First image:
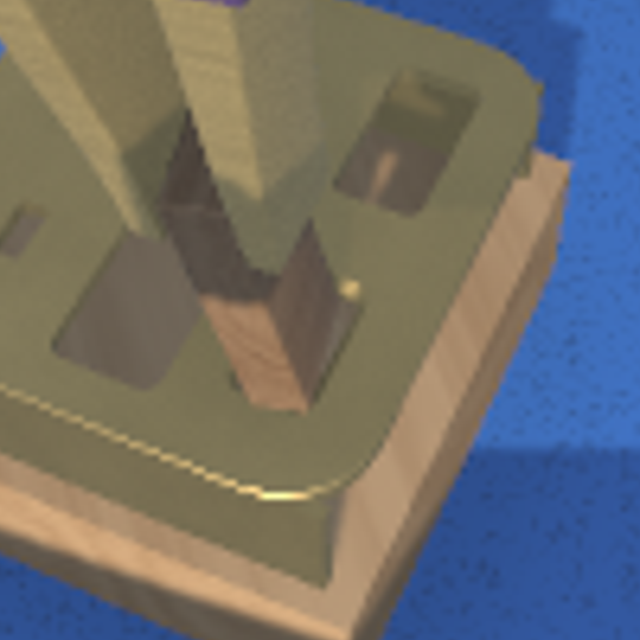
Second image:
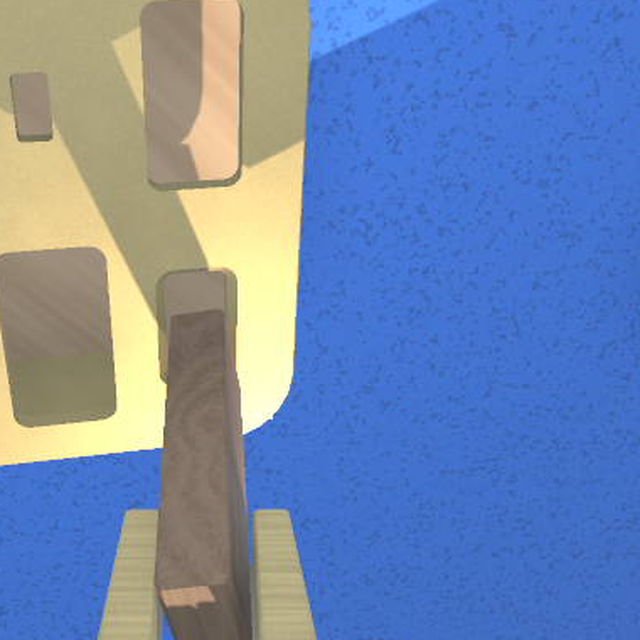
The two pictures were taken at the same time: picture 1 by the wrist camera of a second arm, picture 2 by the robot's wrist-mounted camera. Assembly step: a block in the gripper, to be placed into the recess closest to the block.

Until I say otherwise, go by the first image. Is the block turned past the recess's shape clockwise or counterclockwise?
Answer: counterclockwise
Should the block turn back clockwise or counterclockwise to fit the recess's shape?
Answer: clockwise
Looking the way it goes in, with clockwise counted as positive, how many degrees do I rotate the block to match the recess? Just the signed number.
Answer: +10.4
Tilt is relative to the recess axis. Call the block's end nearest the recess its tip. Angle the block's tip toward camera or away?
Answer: toward
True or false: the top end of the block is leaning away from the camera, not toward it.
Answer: False
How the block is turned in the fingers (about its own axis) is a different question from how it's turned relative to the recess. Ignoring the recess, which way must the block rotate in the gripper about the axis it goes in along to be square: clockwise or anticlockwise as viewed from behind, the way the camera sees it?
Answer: clockwise
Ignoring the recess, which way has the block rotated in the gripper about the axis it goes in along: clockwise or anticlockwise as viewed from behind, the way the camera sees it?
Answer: anticlockwise
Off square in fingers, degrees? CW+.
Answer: -10.4°
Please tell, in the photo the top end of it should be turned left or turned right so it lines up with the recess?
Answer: right
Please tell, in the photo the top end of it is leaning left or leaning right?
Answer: left
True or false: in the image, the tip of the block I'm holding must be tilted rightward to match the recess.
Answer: False
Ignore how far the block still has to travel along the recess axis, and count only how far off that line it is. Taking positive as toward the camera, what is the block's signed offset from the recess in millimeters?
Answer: +5 mm
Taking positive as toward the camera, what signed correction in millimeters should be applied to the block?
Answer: -5 mm
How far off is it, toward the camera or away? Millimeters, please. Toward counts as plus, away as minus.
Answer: +5 mm
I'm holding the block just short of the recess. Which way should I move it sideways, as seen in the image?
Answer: Right.
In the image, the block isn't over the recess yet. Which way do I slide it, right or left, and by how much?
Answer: Right, 1 mm
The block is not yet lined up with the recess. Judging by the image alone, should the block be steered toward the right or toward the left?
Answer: Toward the right
